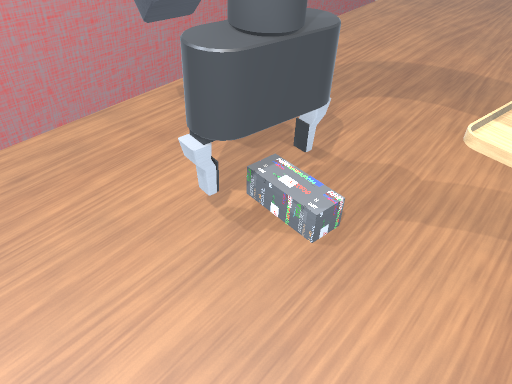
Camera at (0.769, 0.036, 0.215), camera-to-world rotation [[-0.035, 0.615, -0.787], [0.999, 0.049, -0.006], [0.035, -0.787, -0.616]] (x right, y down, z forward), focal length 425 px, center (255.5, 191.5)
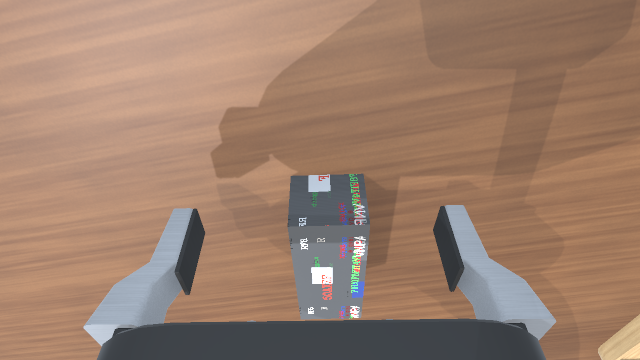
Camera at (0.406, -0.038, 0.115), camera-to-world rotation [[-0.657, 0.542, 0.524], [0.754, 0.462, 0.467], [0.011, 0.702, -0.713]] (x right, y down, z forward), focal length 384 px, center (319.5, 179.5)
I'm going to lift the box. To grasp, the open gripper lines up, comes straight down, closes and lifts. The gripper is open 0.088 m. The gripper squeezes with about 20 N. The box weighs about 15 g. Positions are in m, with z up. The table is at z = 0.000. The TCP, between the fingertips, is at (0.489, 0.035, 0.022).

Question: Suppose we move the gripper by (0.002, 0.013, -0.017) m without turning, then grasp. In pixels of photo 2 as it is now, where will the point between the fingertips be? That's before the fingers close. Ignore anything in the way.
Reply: (338, 204)

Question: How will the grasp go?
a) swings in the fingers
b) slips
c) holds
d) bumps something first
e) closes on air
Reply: c
